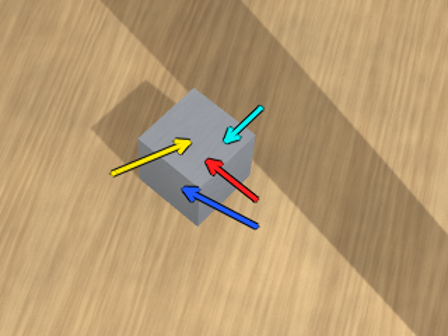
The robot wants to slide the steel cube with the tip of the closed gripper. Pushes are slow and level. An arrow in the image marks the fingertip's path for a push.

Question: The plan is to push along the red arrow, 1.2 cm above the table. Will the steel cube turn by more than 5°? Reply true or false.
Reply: true
